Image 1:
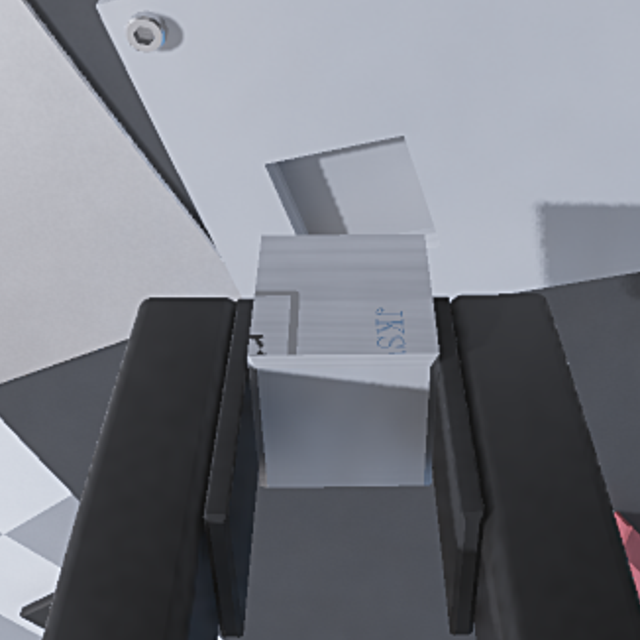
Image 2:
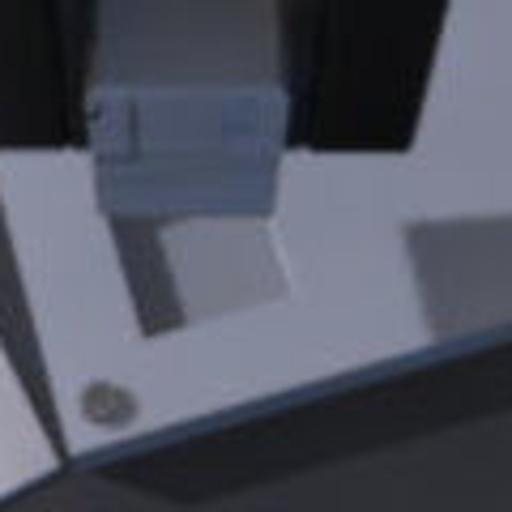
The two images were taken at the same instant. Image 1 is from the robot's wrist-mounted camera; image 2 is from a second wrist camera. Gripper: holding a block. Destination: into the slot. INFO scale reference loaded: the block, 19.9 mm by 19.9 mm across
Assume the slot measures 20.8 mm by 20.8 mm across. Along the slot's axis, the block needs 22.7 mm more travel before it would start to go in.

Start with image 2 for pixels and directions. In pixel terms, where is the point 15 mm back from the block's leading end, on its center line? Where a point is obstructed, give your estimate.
(187, 70)

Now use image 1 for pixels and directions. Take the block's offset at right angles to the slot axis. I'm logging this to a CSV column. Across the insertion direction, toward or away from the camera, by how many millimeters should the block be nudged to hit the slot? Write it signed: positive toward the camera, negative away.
-3.6

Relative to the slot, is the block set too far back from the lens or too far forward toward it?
Too far forward toward the lens, 3.6 mm.

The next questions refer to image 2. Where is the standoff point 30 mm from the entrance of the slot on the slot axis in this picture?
(173, 148)

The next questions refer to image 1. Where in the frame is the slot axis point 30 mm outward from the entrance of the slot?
(333, 356)

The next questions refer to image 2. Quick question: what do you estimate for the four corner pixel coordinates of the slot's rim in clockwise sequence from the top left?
(101, 201), (248, 154), (296, 293), (142, 340)

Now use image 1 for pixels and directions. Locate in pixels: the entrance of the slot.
(354, 206)

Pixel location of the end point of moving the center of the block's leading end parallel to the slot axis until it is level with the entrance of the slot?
(359, 187)

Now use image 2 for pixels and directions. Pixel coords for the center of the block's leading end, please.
(185, 147)

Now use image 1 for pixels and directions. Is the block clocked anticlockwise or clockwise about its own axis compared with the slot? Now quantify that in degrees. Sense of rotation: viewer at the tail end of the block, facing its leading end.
17 degrees clockwise

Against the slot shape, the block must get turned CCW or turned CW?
CCW

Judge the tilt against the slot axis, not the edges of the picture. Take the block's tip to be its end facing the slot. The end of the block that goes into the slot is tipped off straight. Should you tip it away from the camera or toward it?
toward

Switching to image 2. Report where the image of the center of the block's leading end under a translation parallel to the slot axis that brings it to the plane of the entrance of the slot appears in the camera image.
(201, 221)

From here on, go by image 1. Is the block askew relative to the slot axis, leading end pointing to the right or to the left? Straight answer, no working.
Left

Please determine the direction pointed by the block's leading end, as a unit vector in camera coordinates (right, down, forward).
[-0.02, -0.57, 0.82]

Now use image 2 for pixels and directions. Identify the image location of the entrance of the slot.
(196, 246)

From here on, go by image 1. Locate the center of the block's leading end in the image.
(344, 296)

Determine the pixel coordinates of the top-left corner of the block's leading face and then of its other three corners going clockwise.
(270, 237), (416, 236), (412, 349), (277, 350)

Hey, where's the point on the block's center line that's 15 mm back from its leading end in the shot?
(344, 372)

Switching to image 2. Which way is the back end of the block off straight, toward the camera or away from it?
Away from the camera, by 6°.

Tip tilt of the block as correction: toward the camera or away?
As correction, the tip should be tilted 6° away from the camera.
